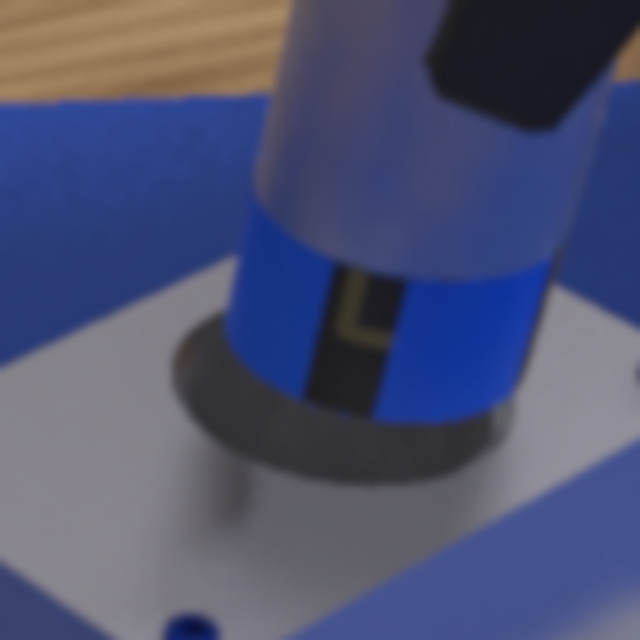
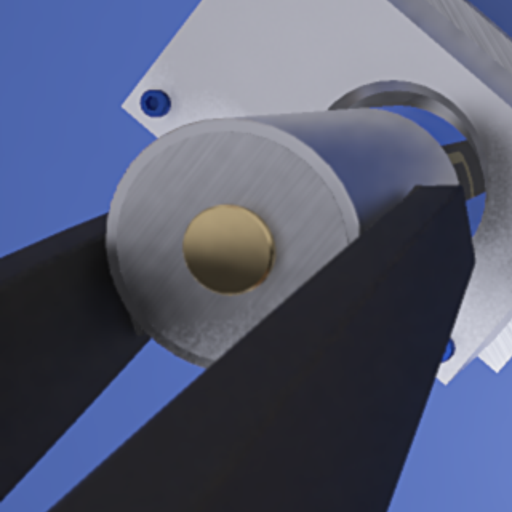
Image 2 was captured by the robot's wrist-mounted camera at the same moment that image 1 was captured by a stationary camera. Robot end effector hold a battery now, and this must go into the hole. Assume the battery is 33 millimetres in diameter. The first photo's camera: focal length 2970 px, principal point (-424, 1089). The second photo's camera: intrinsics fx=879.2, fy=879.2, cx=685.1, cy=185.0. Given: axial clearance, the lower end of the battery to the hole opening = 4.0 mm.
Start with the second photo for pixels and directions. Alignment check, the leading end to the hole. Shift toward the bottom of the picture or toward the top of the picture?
up
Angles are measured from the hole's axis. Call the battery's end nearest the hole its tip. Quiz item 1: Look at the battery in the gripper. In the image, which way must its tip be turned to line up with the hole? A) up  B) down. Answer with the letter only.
B
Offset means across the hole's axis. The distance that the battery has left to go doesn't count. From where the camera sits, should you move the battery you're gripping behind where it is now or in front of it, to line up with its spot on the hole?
Behind
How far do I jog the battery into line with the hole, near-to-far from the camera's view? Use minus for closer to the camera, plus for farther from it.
+2.2 mm
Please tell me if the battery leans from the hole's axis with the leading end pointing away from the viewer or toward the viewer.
away
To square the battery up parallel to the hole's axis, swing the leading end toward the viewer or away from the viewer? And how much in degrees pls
toward, 2°
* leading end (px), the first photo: (374, 342)
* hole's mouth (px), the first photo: (342, 386)
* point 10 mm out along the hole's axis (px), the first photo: (360, 305)
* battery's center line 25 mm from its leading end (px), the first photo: (429, 127)
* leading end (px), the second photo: (402, 190)
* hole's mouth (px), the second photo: (395, 175)
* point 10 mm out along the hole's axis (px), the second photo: (374, 179)
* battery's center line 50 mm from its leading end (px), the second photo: (275, 234)
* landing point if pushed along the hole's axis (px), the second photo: (409, 188)
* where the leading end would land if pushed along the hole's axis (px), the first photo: (367, 374)
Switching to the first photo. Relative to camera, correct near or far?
Near
